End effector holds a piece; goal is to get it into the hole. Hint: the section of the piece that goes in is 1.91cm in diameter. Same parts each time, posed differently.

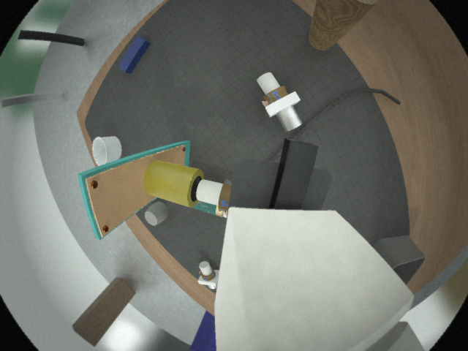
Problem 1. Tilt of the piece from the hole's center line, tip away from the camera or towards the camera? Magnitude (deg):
0.0 deg

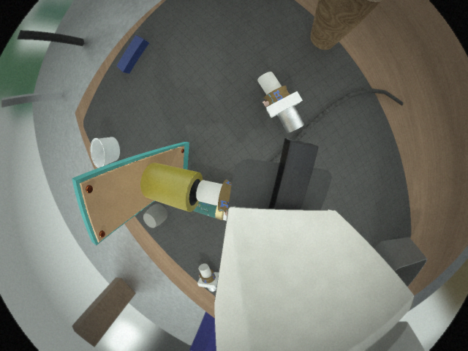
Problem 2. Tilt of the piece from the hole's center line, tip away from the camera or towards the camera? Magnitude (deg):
Away, 1.5 deg

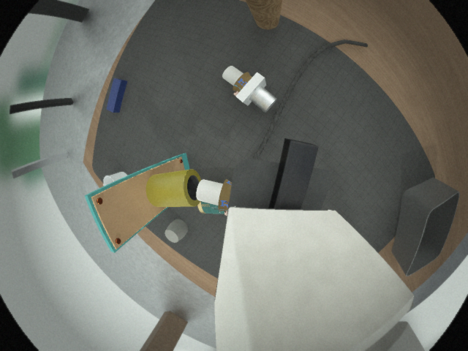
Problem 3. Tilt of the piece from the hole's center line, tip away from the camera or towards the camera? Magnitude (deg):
Towards, 7.9 deg
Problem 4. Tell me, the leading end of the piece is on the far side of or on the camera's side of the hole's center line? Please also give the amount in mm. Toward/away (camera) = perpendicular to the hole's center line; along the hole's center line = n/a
Camera's side, 5 mm

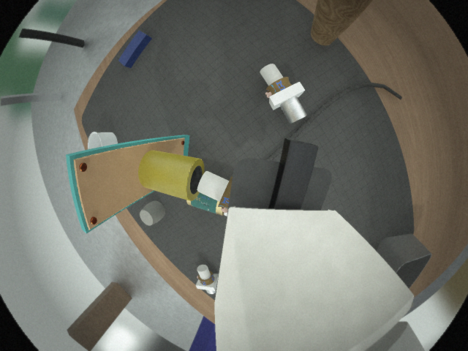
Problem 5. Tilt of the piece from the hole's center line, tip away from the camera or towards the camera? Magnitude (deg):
Towards, 8.9 deg

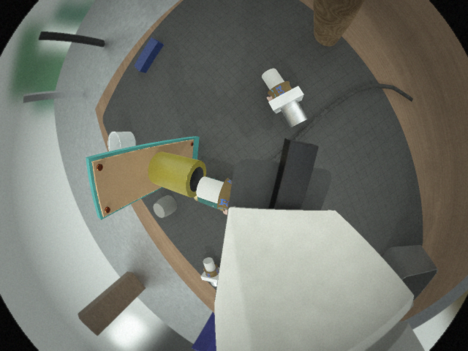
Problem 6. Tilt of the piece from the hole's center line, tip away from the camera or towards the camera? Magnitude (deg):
Towards, 6.1 deg
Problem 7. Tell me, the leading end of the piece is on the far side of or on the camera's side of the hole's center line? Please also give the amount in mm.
Camera's side, 3 mm

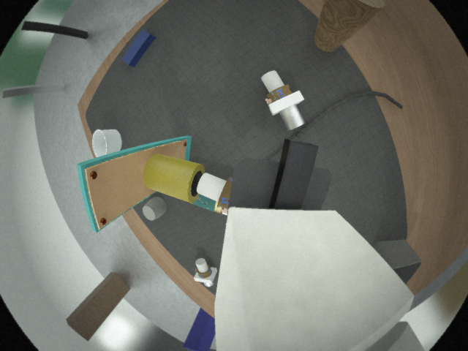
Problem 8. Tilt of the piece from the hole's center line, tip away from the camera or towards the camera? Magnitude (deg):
Towards, 3.2 deg

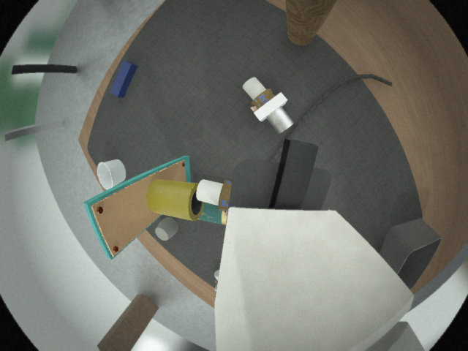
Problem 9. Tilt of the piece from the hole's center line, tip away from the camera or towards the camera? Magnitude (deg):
Towards, 4.6 deg
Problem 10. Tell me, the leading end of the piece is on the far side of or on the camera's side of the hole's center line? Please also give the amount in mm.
Camera's side, 6 mm

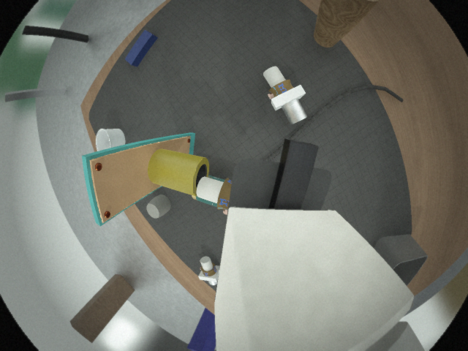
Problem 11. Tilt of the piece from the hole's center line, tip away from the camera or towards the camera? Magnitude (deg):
Away, 0.9 deg
